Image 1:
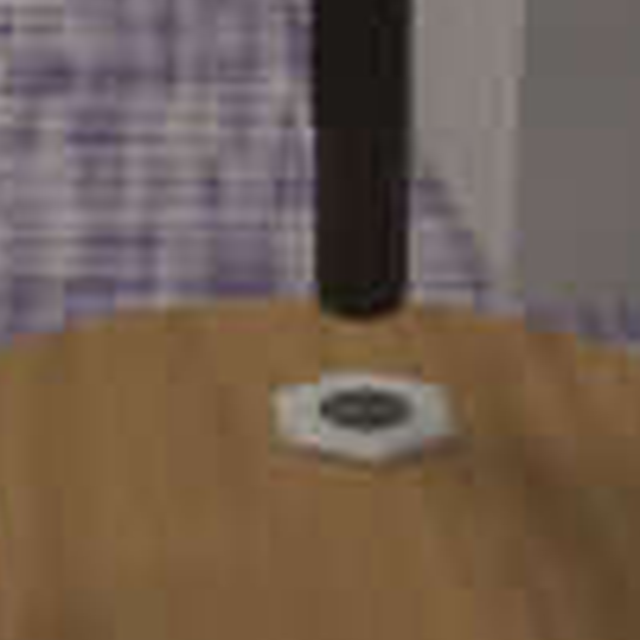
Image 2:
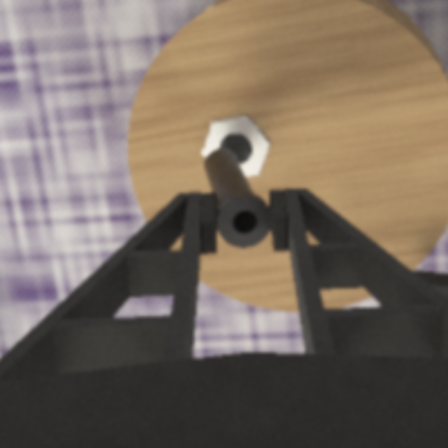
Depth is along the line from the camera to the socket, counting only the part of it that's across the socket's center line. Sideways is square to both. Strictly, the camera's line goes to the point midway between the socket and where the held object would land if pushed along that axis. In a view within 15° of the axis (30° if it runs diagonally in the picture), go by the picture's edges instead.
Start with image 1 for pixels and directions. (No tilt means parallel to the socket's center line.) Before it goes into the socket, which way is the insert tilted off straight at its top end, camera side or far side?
Camera side
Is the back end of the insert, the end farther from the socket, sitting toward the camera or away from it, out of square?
Toward the camera
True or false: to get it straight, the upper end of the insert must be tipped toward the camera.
False
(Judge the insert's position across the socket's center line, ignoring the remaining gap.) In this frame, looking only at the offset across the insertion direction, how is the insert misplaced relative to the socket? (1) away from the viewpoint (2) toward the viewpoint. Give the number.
1
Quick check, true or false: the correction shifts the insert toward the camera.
True
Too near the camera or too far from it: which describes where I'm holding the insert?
Too far from it.
